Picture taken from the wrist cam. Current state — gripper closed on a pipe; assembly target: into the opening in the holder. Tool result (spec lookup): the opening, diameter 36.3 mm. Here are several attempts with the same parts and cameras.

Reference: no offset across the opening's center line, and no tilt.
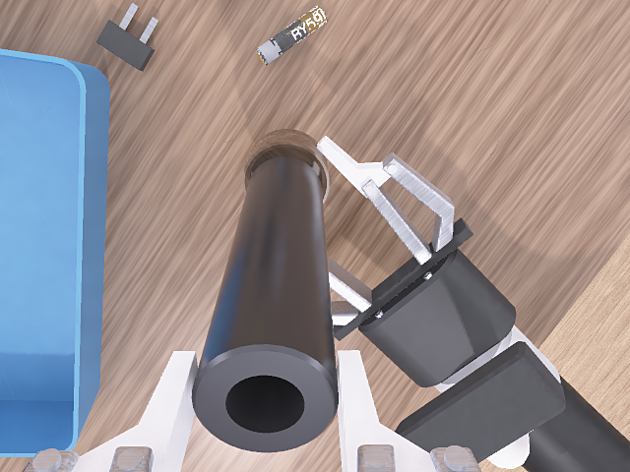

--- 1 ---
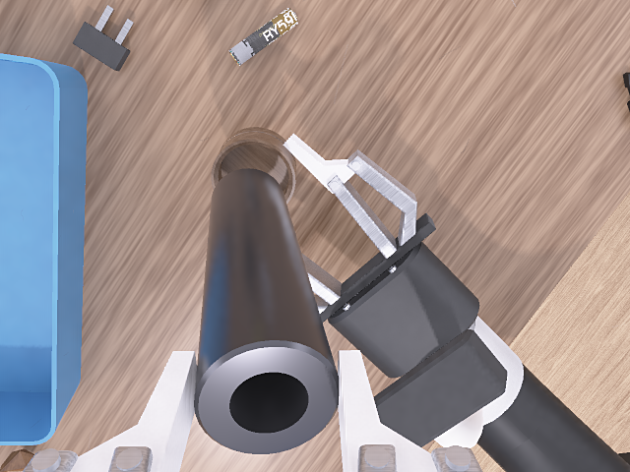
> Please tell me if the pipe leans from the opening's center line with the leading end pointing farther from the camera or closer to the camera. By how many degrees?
Farther, 5°
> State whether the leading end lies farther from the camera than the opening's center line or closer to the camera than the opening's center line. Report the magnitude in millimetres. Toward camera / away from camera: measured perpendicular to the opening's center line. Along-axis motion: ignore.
Farther, 3.7 mm
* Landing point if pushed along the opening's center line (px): [252, 187]

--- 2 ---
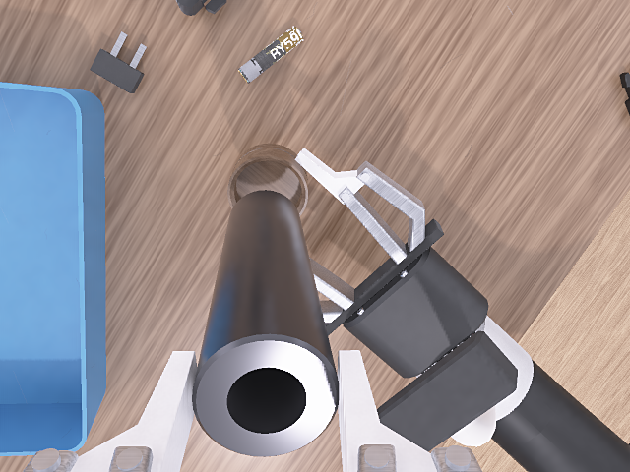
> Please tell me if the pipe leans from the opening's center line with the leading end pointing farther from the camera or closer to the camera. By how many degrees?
Farther, 8°
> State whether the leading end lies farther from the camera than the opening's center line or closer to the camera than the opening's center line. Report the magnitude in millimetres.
Farther, 3.5 mm
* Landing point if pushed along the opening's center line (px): [268, 200]

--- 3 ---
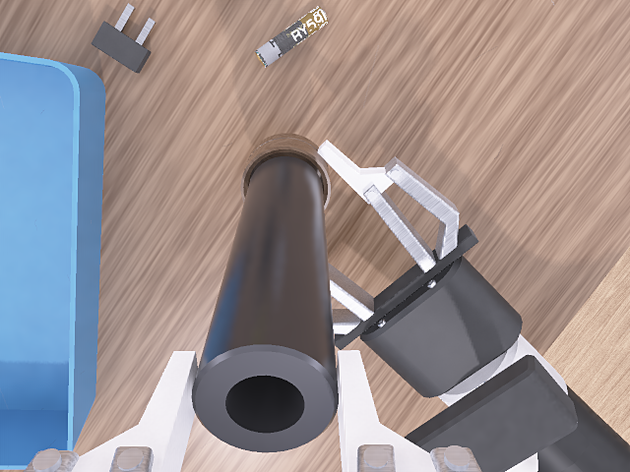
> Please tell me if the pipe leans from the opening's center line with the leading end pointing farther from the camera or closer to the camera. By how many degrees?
0°
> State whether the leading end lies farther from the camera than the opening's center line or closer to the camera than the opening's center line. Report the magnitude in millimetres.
Closer, 0.2 mm
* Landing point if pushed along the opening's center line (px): [286, 189]

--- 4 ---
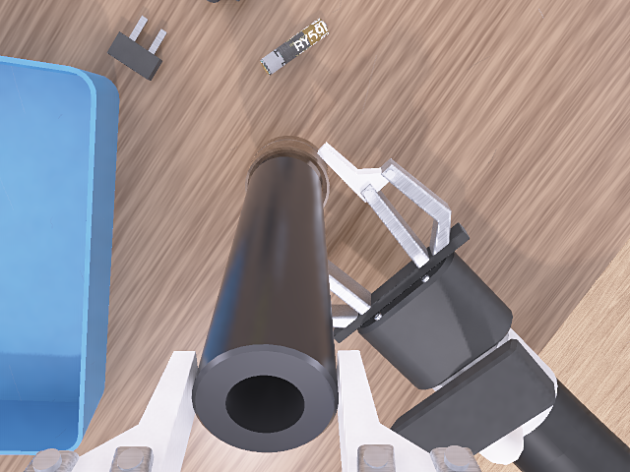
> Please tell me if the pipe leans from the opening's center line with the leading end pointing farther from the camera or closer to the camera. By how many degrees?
Closer, 1°
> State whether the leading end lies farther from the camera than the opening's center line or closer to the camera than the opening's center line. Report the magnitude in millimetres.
Closer, 4.5 mm
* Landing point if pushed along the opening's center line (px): [286, 179]

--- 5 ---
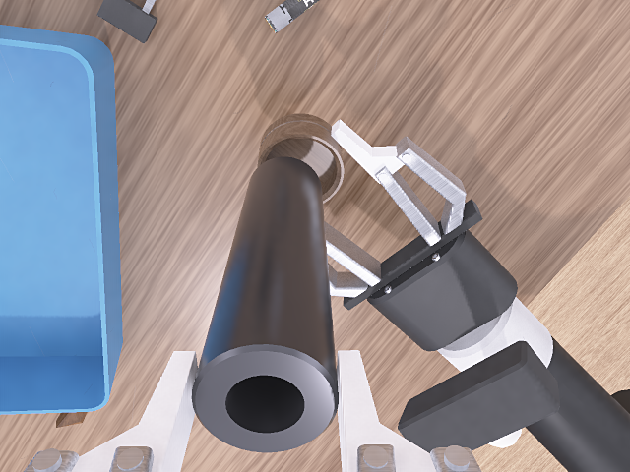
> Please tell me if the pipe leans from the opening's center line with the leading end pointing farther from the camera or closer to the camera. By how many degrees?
Farther, 11°
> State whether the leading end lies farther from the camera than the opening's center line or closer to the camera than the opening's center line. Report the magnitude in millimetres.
Farther, 1.6 mm
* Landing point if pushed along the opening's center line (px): [285, 175]

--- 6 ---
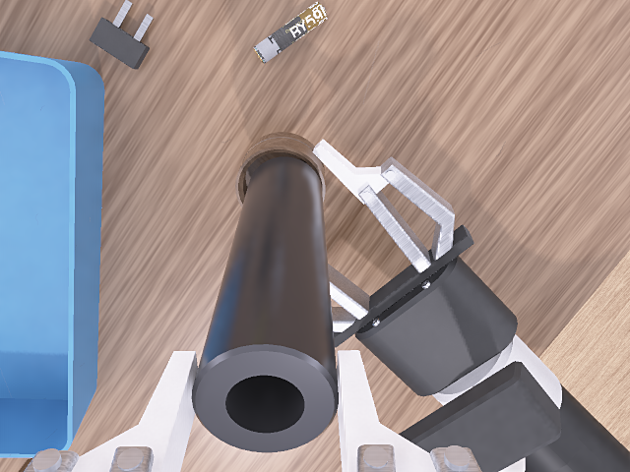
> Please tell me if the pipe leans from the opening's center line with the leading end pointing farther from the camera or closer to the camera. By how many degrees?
Farther, 2°
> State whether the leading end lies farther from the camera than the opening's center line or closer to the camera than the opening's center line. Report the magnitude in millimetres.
Closer, 0.4 mm
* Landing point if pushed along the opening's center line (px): [285, 189]

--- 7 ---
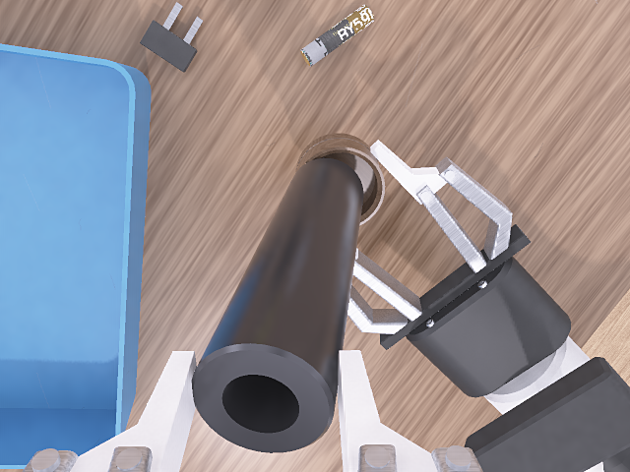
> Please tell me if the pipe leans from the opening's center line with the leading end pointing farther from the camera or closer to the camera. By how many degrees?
Farther, 2°
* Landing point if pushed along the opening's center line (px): [326, 191]
